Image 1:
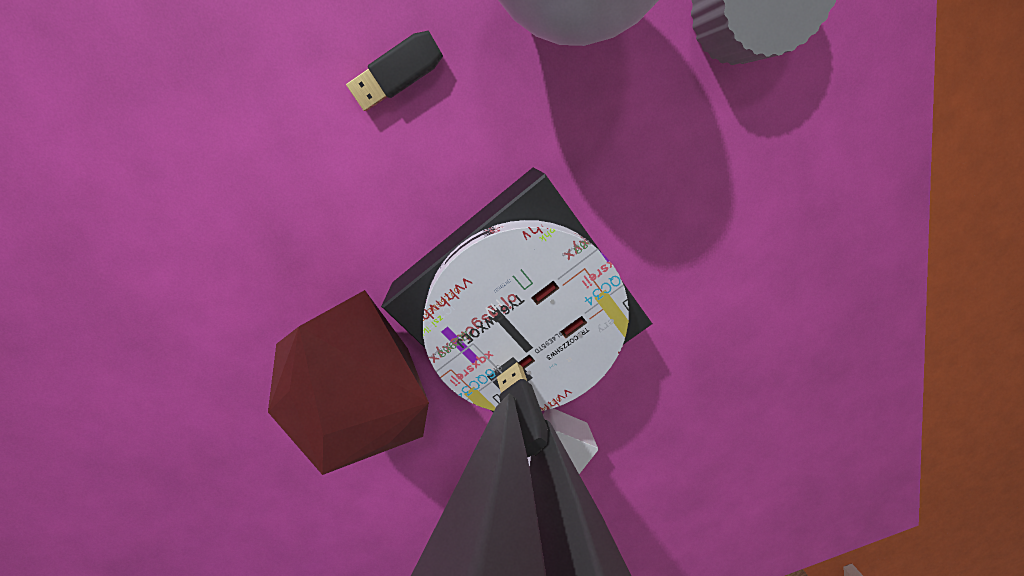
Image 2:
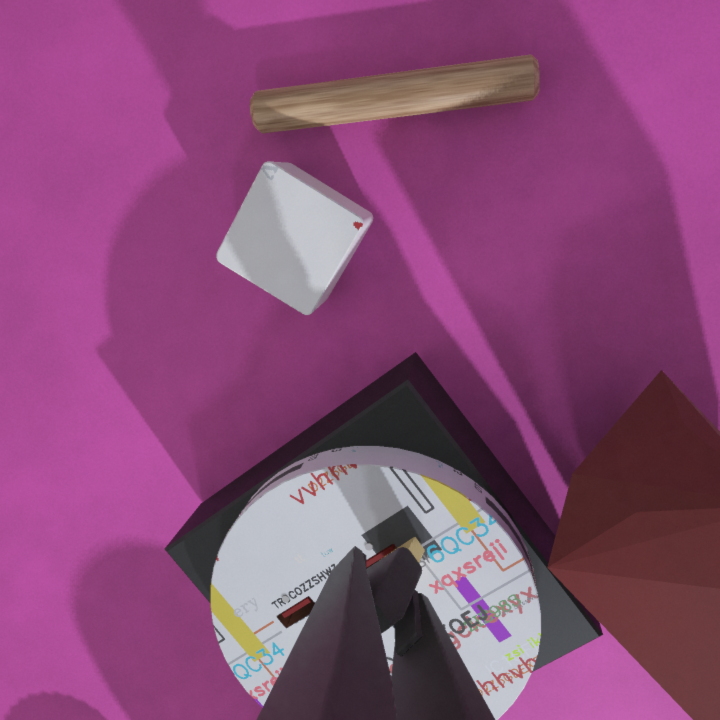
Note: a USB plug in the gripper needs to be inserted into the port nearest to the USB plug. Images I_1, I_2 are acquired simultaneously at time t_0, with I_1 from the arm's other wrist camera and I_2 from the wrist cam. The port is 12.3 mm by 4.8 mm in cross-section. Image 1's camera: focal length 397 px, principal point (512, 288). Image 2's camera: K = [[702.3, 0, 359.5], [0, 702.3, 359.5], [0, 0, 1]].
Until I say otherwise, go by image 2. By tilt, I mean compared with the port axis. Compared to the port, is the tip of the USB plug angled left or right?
Right.

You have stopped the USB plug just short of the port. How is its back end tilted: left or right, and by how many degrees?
Left, 7.5°

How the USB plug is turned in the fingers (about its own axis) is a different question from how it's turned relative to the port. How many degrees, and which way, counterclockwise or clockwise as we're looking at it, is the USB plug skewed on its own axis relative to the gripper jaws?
12.3 degrees clockwise

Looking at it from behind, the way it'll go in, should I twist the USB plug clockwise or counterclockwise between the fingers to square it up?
counterclockwise

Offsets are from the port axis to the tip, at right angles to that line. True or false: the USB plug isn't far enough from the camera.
True

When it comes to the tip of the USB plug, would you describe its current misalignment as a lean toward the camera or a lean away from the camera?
Away

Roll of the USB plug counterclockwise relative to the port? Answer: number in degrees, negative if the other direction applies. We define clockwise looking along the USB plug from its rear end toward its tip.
1.2
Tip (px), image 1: (509, 371)
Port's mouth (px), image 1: (521, 365)
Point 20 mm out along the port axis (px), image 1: (528, 391)
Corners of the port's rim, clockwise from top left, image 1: (508, 369), (529, 354), (535, 360), (514, 376)
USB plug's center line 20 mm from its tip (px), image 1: (519, 404)
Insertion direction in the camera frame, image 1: [-0.11, -0.37, 0.92]
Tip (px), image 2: (402, 554)
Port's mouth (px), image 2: (380, 561)
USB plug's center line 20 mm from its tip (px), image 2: (386, 584)
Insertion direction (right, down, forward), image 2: [0.14, -0.25, 0.96]
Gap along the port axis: 0.7 mm
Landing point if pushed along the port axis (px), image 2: (402, 553)
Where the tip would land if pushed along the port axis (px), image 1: (509, 371)

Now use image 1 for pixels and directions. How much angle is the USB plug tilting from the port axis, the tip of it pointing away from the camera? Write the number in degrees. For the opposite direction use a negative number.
-10.1

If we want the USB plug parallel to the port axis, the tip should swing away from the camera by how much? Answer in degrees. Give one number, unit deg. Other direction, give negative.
10.1
